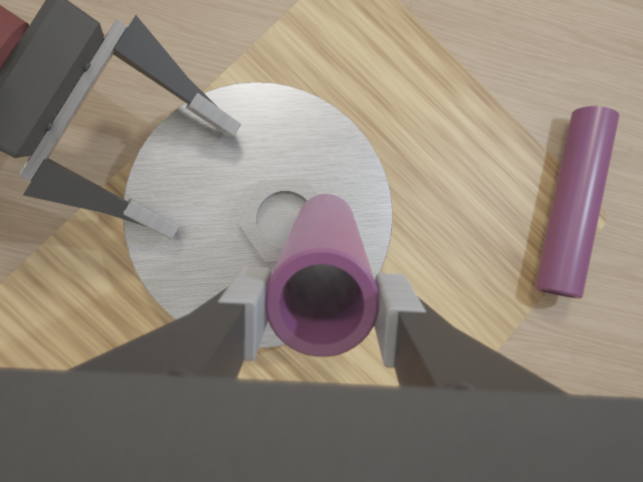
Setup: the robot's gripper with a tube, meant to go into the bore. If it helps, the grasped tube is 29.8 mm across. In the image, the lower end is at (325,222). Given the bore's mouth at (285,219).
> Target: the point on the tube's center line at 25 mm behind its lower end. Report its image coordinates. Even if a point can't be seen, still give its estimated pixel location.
(325,231)

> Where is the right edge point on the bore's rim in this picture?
(314,219)

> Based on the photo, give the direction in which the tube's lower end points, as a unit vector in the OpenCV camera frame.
[0.01, -0.21, 0.98]

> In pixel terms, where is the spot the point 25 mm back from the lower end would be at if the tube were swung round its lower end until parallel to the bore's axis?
(332,216)

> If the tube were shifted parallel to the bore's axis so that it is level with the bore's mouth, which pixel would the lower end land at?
(318,228)

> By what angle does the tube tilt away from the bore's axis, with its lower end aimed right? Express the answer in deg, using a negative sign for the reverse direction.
7

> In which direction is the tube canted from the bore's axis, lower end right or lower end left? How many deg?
Right, 7°

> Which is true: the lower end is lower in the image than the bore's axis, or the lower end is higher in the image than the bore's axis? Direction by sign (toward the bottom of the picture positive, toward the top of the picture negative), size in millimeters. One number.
5.4

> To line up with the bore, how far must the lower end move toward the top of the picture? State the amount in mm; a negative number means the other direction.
5.4

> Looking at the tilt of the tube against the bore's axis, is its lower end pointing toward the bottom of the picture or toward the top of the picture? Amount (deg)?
Up, 16°

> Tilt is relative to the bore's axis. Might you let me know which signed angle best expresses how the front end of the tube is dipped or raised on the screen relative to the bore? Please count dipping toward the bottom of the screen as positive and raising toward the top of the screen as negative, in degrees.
-16°

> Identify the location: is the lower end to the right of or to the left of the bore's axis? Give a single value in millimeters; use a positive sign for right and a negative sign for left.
19.5
